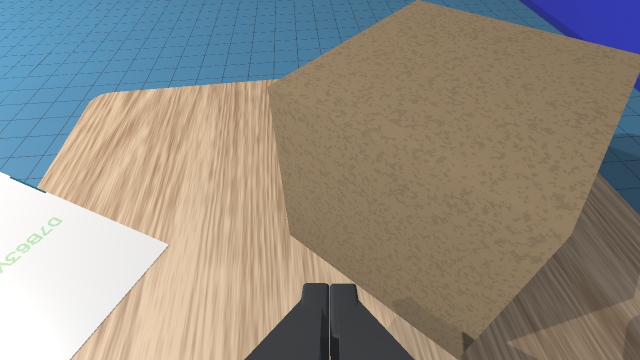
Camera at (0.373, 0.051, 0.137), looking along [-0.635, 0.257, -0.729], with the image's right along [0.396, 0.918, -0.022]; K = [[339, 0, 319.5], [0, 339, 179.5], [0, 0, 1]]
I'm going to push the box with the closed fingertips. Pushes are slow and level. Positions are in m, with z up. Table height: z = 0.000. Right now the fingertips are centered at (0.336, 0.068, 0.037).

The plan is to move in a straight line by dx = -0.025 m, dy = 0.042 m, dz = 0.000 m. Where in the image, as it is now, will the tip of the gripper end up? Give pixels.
(404, 204)

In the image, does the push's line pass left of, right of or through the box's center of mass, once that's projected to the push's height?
Through it

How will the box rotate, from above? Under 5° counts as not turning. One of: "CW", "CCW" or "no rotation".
no rotation

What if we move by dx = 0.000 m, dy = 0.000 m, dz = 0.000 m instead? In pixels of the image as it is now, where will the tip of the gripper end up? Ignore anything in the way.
(329, 310)

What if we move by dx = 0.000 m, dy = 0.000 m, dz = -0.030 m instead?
(329, 343)
